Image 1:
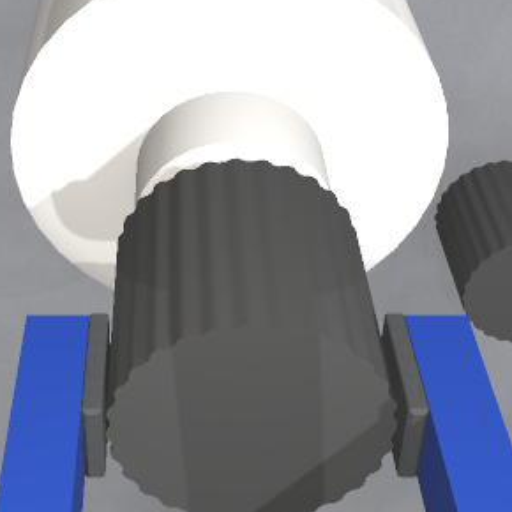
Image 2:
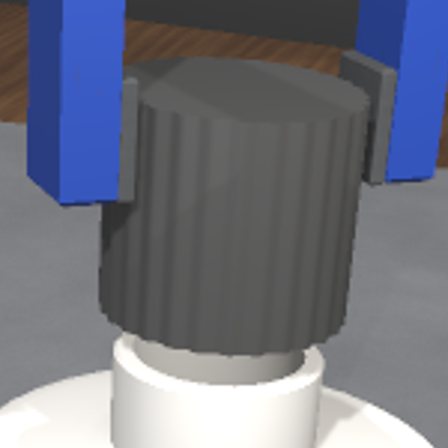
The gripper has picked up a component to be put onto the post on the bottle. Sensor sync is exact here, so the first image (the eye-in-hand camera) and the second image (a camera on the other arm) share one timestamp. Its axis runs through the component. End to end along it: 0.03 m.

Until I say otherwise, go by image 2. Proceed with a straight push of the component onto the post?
Yes. It's lined up and straight, so guide it straight on.
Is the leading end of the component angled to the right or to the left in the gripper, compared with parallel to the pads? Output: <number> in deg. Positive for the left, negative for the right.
0
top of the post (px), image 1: [234, 226]
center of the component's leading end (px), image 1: [237, 255]
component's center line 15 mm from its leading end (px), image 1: [243, 335]
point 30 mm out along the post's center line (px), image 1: [248, 388]
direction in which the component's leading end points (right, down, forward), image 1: [0.00, -0.51, 0.86]
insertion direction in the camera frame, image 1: [0.00, -0.51, 0.86]
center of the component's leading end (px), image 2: [222, 307]
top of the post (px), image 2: [219, 350]
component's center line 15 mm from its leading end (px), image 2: [230, 201]
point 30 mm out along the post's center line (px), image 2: [234, 135]
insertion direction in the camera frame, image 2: [-0.08, 0.87, 0.49]
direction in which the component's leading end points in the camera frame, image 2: [-0.08, 0.87, 0.49]
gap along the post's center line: 6.3 mm
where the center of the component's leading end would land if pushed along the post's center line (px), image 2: [219, 350]
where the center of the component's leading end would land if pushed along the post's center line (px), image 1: [234, 226]
